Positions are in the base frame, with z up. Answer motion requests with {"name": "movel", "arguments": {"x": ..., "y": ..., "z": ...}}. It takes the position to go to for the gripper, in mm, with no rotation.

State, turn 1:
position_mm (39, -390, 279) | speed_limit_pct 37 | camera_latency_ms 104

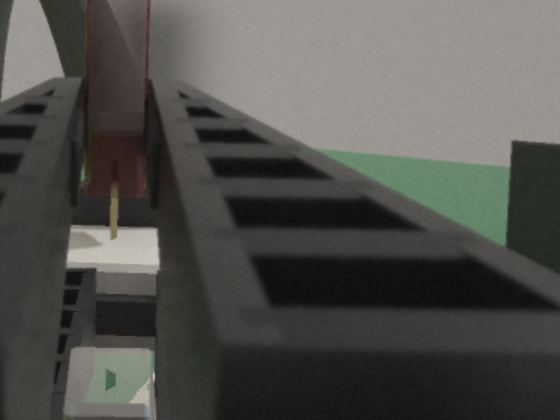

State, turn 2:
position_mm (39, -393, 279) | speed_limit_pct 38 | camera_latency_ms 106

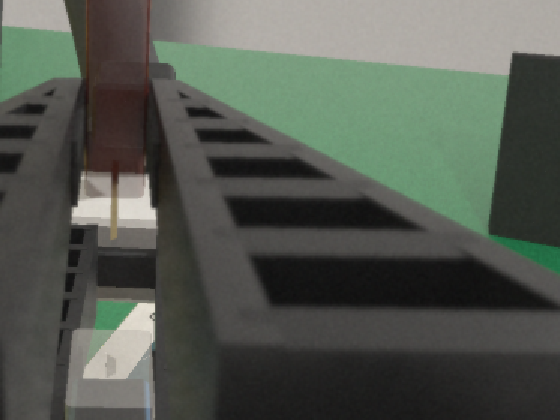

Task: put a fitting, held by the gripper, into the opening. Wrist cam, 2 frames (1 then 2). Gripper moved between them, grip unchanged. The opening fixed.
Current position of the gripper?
(39, -393, 279)
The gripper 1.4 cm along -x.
{"name": "movel", "arguments": {"x": 25, "y": -393, "z": 279}}
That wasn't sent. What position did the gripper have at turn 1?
(39, -390, 279)
